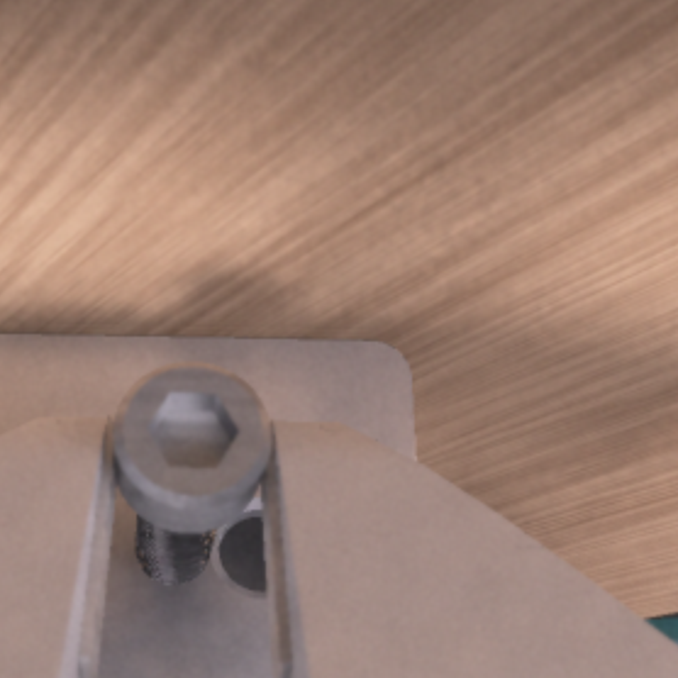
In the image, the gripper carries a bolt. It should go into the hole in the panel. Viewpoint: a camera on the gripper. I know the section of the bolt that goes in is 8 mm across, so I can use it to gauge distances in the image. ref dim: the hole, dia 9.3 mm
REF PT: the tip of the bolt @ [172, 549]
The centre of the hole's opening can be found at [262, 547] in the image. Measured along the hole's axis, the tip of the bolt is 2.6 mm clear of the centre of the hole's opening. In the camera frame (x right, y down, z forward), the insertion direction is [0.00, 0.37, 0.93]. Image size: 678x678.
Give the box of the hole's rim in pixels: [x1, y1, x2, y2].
[219, 506, 305, 589]
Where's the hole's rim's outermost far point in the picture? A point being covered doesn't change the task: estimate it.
[266, 506]
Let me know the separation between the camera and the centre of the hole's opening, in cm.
12.2 cm
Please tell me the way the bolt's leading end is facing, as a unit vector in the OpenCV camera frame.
[-0.05, 0.36, 0.93]
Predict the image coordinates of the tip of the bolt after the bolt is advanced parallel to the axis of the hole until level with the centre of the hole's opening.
[173, 556]
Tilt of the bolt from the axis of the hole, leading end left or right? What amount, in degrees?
Left, 3°
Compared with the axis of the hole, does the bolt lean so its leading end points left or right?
Left
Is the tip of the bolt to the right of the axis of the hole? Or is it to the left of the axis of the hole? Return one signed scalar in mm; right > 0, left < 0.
-9.3
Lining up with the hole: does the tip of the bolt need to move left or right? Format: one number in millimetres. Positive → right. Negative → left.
+9.3
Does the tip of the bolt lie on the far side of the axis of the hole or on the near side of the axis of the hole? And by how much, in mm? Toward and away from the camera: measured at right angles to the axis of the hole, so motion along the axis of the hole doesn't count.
Near side, 2.1 mm
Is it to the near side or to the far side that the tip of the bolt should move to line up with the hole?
Far side
